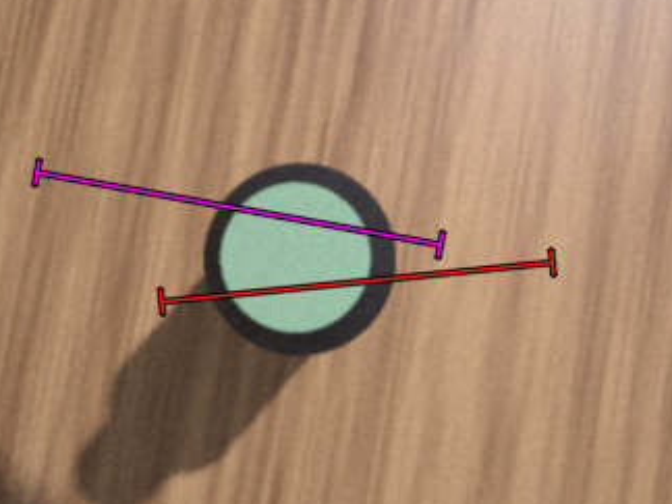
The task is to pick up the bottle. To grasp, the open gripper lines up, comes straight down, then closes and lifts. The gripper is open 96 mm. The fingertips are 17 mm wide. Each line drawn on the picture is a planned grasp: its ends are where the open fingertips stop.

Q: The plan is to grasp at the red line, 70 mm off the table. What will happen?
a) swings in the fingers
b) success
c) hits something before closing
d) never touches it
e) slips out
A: b
